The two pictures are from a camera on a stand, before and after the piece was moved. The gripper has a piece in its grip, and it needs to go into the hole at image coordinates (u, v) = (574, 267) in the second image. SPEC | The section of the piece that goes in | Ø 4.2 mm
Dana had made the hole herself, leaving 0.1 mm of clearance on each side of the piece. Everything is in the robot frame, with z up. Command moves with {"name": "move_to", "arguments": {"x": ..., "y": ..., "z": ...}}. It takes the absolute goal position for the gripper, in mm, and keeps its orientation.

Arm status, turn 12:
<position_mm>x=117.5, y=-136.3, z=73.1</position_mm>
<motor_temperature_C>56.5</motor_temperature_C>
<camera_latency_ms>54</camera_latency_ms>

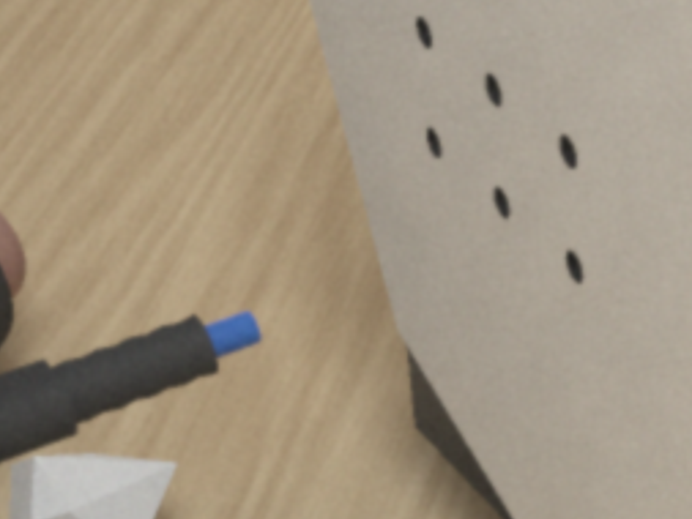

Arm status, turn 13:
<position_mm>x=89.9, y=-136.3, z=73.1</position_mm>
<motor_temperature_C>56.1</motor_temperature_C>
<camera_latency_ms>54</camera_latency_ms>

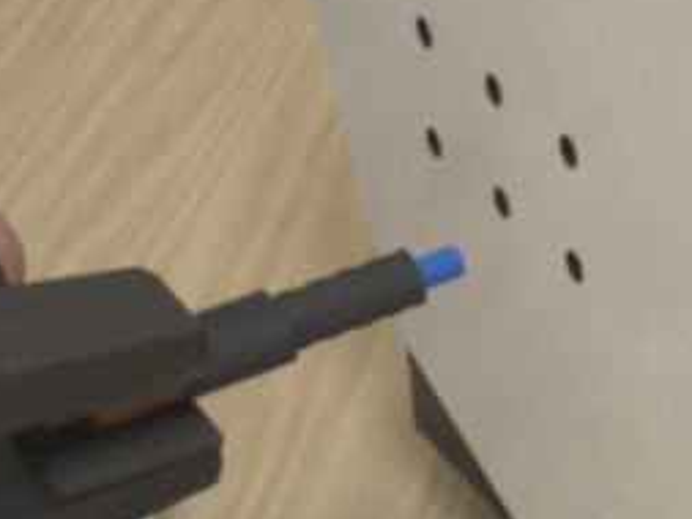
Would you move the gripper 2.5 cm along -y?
{"name": "move_to", "arguments": {"x": 89.9, "y": -161.3, "z": 73.1}}
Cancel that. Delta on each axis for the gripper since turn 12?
x=-27.6, y=0.0, z=0.0
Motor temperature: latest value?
56.1 C
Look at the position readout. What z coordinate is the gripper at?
73.1
